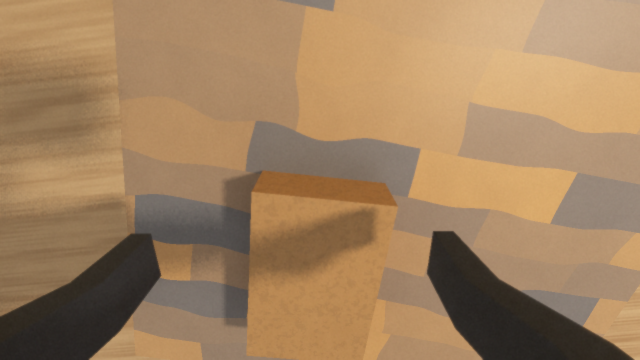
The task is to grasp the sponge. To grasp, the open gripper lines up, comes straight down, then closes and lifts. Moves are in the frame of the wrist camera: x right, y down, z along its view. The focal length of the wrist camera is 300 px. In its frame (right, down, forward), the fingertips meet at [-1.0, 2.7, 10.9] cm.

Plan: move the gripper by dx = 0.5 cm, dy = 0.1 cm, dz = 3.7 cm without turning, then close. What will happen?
It's held firmly, and lifts cleanly.
